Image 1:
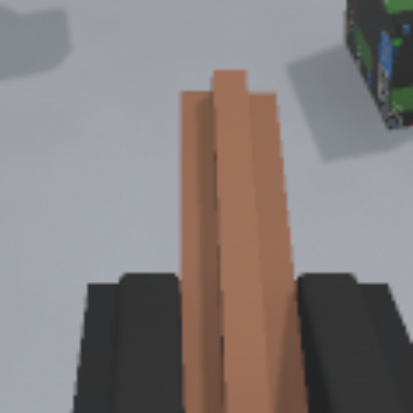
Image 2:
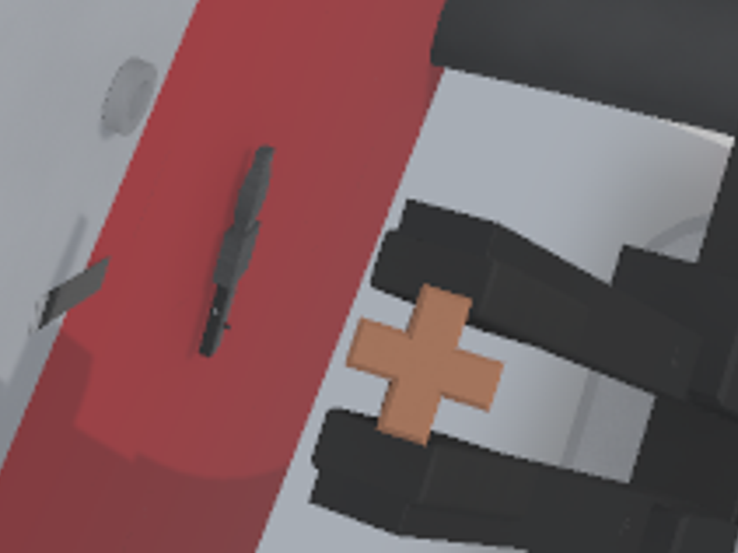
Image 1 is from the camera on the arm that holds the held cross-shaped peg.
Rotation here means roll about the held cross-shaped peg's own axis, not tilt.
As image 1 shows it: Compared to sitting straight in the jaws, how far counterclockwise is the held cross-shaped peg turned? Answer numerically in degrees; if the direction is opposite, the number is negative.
0
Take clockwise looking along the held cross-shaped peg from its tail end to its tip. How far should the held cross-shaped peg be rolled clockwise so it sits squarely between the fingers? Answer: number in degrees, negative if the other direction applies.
0
